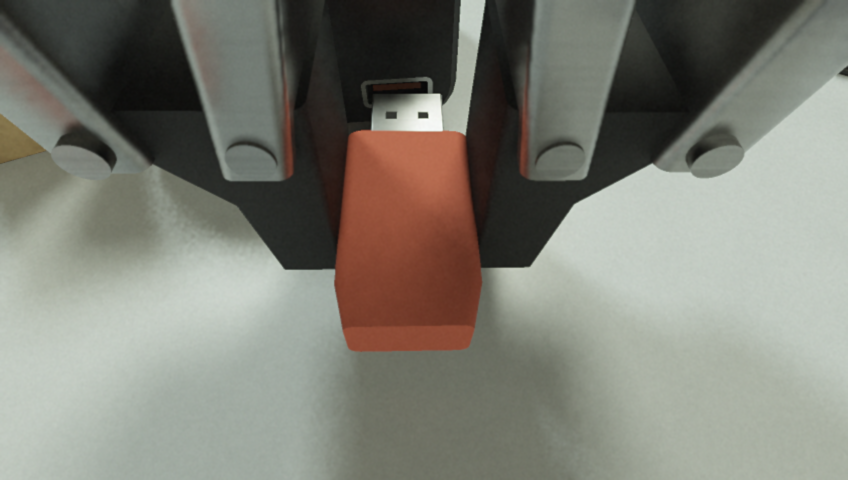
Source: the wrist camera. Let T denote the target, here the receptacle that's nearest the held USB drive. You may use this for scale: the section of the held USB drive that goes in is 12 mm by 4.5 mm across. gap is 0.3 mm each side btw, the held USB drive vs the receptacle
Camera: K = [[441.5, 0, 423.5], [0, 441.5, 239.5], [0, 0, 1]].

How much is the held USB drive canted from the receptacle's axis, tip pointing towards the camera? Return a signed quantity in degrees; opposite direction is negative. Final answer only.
-1
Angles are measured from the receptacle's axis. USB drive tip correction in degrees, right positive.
-3
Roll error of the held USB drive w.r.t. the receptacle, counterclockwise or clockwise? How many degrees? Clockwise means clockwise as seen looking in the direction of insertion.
Clockwise, 2°
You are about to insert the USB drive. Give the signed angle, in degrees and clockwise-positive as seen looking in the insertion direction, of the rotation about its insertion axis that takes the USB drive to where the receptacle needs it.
-2°
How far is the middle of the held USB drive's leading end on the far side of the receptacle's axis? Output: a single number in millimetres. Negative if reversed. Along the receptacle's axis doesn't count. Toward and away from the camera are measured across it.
-6.1
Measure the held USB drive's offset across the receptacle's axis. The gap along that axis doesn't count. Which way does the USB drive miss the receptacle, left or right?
right
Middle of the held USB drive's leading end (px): (407, 103)
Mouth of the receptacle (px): (397, 92)
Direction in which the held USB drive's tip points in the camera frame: [-0.03, -0.83, 0.55]
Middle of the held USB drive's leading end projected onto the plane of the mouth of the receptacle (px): (403, 66)
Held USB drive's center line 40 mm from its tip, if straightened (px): (426, 310)
